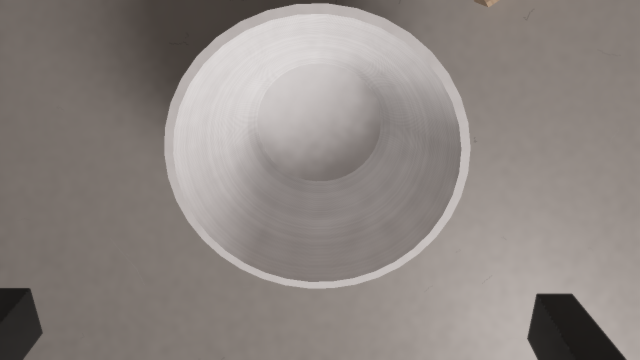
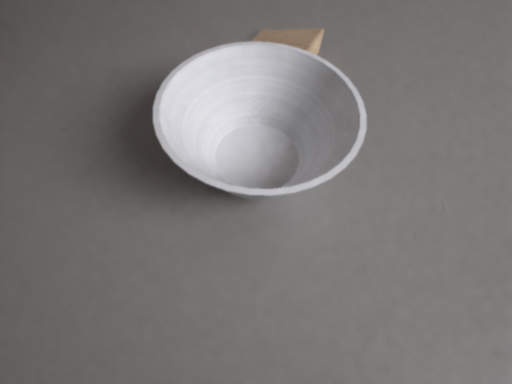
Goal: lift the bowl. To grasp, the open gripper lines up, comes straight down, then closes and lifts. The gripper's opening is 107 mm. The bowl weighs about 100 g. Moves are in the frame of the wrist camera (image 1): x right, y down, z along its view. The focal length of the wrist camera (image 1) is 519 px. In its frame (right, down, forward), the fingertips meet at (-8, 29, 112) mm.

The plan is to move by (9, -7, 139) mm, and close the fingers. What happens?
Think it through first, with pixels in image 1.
Open fingertips: (212, 224) and (433, 226)
Their height above the table: 21 mm
Way in: clear.
The fingers overlap it by 30 mm from their tips.
They only catch its edge, so the first finger pushes it aside.
Answer: A finger catches its edge, and pushes it aside.
